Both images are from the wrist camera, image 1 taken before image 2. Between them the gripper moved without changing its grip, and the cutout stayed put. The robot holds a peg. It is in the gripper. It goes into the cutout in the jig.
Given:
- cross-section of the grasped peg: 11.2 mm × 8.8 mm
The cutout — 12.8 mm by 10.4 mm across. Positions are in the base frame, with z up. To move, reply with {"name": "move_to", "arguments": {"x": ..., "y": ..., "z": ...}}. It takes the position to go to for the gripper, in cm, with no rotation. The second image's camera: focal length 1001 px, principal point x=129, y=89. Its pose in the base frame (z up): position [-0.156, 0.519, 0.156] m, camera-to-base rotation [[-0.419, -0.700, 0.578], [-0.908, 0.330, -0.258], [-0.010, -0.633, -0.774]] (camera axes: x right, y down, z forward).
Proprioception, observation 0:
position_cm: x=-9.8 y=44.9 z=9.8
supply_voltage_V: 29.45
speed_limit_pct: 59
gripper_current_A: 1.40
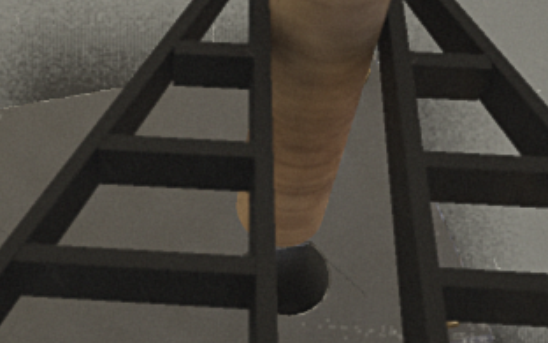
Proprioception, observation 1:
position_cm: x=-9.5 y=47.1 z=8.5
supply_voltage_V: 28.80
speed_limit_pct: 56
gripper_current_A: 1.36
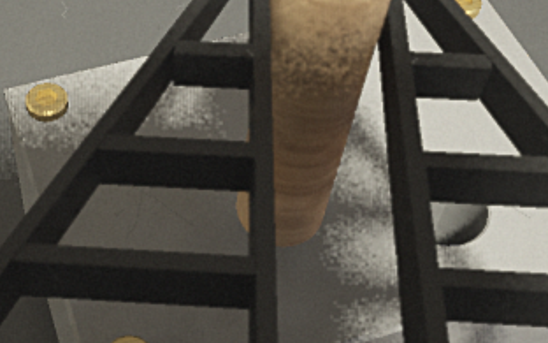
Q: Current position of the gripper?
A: x=-9.5 y=47.1 z=8.5

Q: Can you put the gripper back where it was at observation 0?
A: {"name": "move_to", "arguments": {"x": -9.8, "y": 44.9, "z": 9.8}}
